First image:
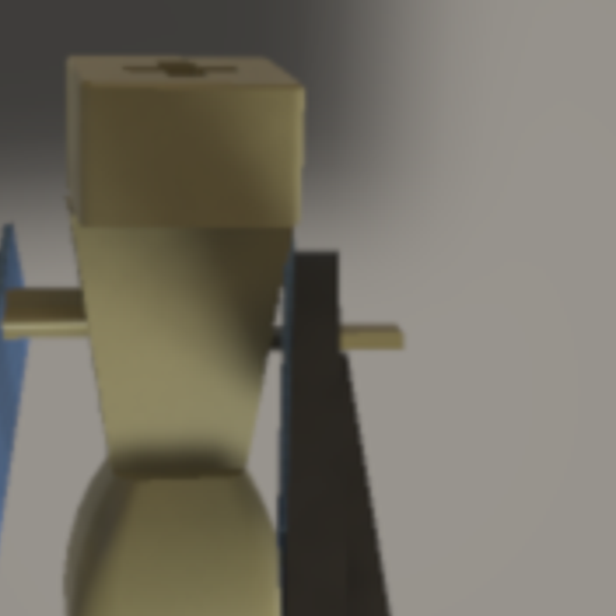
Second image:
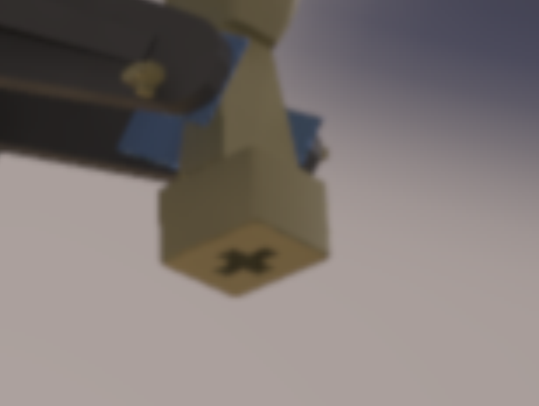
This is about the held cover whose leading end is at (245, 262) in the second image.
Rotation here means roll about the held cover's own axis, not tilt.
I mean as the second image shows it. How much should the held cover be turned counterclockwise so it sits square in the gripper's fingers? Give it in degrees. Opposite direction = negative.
-12
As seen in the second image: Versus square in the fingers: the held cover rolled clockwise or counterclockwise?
counterclockwise
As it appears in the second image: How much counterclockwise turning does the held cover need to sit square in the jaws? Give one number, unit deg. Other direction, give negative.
-12
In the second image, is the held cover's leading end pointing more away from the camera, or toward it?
toward
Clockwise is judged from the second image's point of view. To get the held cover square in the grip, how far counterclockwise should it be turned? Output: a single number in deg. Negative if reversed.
-12
